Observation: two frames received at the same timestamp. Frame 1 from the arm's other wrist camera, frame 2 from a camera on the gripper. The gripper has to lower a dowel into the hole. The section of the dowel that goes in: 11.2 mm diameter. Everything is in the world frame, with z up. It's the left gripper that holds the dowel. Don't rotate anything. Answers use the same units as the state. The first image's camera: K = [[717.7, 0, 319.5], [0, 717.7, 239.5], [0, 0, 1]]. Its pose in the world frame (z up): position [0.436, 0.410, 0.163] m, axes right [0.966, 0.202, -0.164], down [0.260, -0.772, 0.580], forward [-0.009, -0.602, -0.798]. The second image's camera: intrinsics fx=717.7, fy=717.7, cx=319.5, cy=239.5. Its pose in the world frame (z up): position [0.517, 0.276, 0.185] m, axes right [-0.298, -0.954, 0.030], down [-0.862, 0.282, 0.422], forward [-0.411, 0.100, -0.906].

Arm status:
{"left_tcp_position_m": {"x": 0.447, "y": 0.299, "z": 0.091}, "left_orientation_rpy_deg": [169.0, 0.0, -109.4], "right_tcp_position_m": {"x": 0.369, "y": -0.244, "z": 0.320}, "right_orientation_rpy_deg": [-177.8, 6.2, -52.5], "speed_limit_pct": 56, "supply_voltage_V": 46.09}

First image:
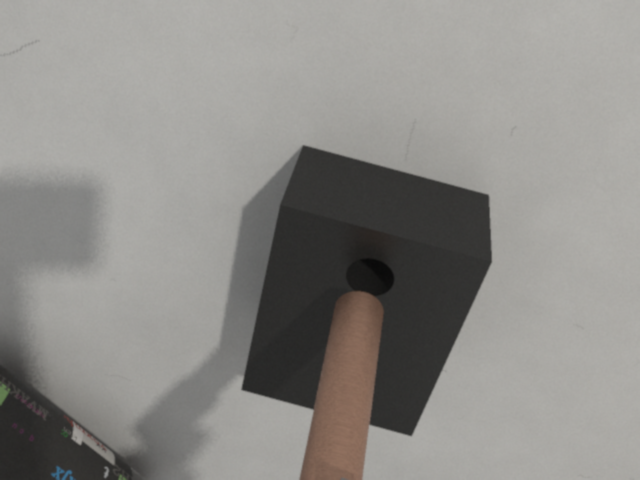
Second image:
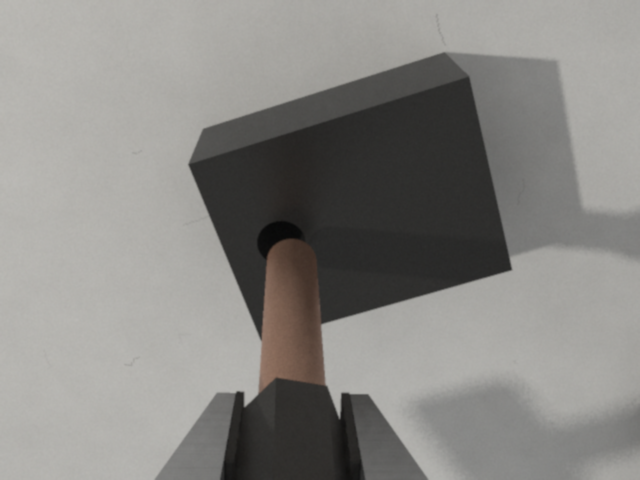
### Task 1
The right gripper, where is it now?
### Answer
{"x": 0.369, "y": -0.244, "z": 0.320}

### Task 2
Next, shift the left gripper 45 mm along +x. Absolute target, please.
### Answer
{"x": 0.492, "y": 0.299, "z": 0.091}
